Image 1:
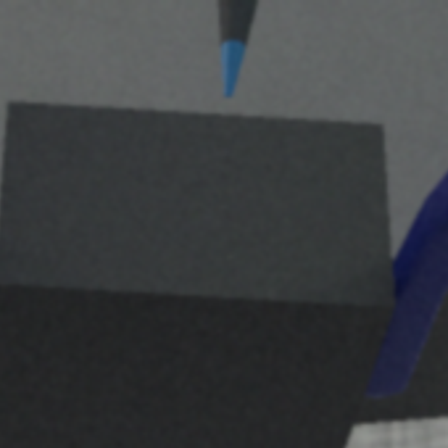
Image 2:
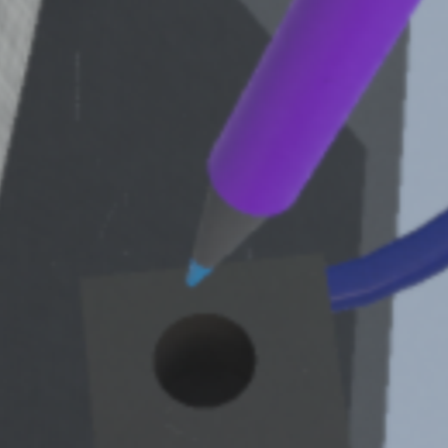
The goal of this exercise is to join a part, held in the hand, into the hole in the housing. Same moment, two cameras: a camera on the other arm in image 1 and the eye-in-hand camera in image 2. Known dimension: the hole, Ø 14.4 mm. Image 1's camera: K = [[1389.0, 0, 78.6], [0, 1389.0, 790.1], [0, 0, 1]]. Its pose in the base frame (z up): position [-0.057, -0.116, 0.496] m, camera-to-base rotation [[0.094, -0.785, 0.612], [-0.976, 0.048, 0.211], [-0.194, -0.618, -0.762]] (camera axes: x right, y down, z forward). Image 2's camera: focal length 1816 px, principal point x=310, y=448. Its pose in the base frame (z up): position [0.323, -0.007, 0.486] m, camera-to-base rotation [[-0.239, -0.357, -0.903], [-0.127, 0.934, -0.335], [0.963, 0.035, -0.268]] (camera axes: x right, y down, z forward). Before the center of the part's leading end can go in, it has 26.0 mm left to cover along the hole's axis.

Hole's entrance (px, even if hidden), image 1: x=229, y=242
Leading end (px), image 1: x=228, y=95
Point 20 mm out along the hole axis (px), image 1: x=229, y=123
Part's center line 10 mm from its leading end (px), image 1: x=235, y=22
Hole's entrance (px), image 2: x=204, y=360
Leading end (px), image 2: x=191, y=282
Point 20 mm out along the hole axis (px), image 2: x=199, y=301
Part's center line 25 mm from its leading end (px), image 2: x=252, y=177
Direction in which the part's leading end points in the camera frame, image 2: [-0.34, 0.40, 0.85]
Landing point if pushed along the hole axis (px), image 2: x=198, y=360
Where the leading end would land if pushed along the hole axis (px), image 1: x=229, y=247
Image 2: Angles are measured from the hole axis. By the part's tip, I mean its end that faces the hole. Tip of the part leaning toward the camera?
Yes
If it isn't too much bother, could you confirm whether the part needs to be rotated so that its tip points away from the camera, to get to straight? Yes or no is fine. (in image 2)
Yes
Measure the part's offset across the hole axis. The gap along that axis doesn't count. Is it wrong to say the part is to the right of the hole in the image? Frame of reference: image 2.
Yes
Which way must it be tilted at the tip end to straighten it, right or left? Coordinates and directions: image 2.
right
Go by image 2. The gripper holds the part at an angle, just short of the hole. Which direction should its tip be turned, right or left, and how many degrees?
Right, 19.0 degrees
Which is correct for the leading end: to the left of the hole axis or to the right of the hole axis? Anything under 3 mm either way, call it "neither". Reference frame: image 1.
neither
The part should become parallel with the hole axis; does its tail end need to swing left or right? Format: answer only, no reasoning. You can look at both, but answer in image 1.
Left
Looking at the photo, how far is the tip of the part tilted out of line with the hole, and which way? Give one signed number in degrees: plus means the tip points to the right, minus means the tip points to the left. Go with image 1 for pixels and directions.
-5.4°
